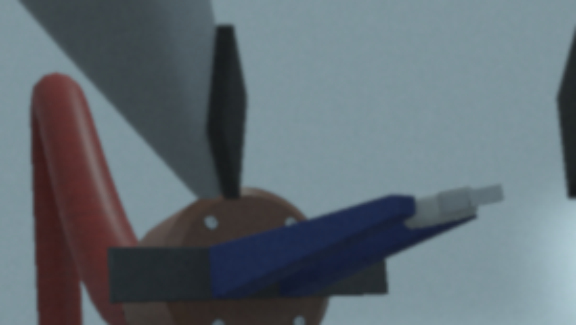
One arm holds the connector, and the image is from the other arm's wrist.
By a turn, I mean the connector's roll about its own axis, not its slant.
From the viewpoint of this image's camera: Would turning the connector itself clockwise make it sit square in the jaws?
yes
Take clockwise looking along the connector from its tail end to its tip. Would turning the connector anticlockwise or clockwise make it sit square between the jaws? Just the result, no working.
anticlockwise
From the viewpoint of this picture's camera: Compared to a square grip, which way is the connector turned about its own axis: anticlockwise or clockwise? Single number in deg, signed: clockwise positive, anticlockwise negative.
-11
